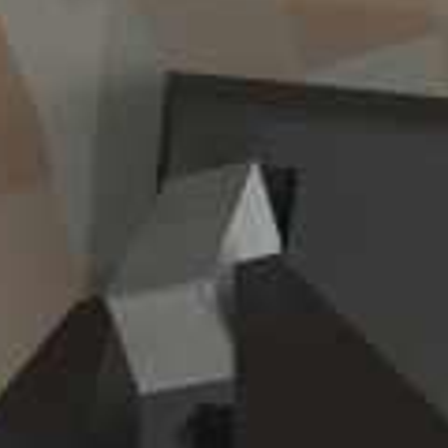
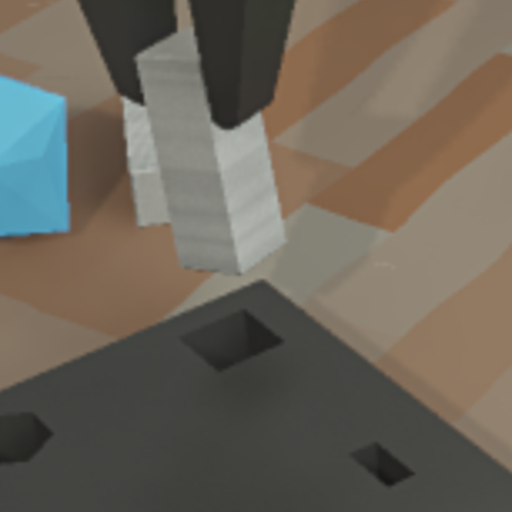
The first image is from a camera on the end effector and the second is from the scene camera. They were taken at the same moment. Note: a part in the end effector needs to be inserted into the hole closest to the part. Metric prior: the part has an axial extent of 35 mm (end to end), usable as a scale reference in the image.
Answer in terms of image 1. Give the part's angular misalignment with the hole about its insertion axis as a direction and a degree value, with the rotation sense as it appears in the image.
anticlockwise 23 deg

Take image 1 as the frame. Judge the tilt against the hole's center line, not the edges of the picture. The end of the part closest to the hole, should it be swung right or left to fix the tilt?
It should be swung left.

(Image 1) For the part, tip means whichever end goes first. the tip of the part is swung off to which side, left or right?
right

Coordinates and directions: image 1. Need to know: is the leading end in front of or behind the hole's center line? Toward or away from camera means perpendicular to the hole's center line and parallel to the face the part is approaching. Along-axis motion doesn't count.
In front

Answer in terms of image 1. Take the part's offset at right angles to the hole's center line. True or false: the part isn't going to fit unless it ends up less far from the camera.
False

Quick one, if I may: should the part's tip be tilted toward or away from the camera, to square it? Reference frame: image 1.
Toward

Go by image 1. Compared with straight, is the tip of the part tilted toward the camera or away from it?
The tip is tilted 2° away from the camera.
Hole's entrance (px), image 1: (249, 205)
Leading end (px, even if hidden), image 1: (225, 209)
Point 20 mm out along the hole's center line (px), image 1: (255, 271)
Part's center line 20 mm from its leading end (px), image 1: (197, 276)
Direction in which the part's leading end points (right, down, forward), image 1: [0.18, -0.37, 0.91]
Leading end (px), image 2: (233, 257)
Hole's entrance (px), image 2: (231, 339)
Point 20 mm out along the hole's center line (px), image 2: (218, 229)
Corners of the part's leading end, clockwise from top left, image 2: (185, 268), (227, 239), (282, 245), (240, 275)
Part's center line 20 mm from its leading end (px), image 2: (209, 137)
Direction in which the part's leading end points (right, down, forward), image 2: [0.15, 0.94, 0.32]
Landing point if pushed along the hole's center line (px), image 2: (240, 318)
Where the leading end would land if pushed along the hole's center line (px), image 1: (223, 175)

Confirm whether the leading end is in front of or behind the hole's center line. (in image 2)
Behind
